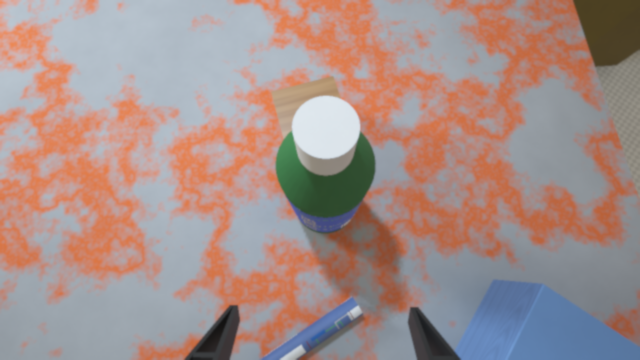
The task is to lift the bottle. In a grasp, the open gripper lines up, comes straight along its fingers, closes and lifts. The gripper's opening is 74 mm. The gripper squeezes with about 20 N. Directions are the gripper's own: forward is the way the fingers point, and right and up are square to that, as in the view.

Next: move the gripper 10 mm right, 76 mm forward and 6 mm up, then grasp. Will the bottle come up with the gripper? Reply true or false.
false
